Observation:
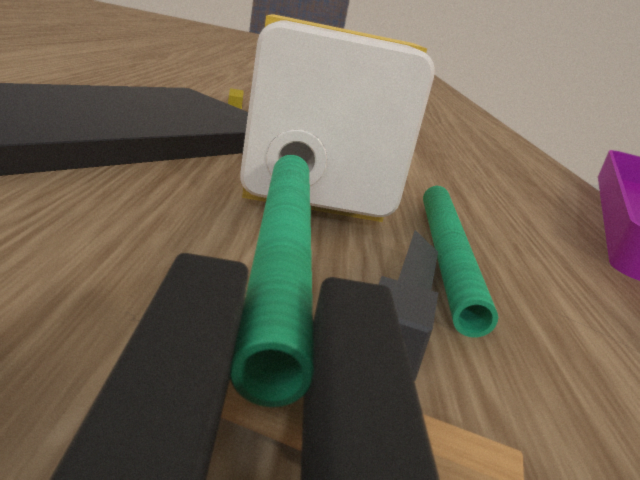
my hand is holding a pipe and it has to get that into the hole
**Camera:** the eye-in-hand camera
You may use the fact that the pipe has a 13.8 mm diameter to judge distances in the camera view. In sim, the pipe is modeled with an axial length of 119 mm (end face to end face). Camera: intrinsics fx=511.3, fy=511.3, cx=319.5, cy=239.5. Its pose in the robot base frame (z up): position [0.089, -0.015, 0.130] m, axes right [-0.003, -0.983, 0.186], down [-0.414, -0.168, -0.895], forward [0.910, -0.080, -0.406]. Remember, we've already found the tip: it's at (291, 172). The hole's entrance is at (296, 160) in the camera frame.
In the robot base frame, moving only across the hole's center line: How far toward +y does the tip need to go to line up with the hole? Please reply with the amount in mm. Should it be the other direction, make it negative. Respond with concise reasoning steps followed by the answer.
Move to the right ≈ 1.4 mm, along [0.00, -1.00, 0.02]
Move further from the camera ≈ -2.6 mm, along [0.00, -0.02, -1.00]
y: 1.4 × -1.0 + -2.6 × -0.02 = -1.3 mm
So: -1.3
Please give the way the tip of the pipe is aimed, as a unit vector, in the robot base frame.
[1.00, 0.02, -0.02]
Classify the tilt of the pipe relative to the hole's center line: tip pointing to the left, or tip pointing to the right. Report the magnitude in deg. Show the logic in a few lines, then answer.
Tip at (291, 172)
50 mm back along its center line: (286, 220)
If it were straight, that would be at (282, 223)
The difference has a component of 3.2 px to the right
At about 3.48 px/mm, that's 3.2 / 3.48 = 0.9 mm
Its rear end leans asin(0.9 / 50) = 1° that way, so its tip points to the left
So: Left, 1°
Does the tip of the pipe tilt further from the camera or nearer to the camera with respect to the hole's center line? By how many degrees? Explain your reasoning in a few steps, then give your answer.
If it were straight, the pipe would be seen about 17° from end-on
It's seen about 16° from end-on
Its rear end leans 17 - 16 = 1° nearer to the camera, so its tip points further from the camera
So: Further, 1°
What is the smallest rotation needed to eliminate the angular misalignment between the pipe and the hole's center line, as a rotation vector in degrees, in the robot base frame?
[0, -1, -1]
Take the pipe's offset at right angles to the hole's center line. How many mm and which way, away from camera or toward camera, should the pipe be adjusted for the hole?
2.6 mm toward the camera.
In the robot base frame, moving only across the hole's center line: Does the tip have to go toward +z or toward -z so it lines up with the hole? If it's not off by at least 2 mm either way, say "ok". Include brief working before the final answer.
Move to the right ≈ 1.4 mm, along [0.00, -1.00, 0.02]
Move further from the camera ≈ -2.6 mm, along [0.00, -0.02, -1.00]
z: 1.4 × 0.02 + -2.6 × -1.0 = 2.6 mm
So: +z
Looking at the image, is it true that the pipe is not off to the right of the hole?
Yes
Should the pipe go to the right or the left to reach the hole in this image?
The right
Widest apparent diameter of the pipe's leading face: 37 px
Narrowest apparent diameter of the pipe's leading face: 35 px
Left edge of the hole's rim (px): (278, 157)
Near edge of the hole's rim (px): (299, 142)
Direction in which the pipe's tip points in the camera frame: [-0.03, -0.40, 0.92]
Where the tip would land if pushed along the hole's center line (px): (292, 166)
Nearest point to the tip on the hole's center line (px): (295, 166)
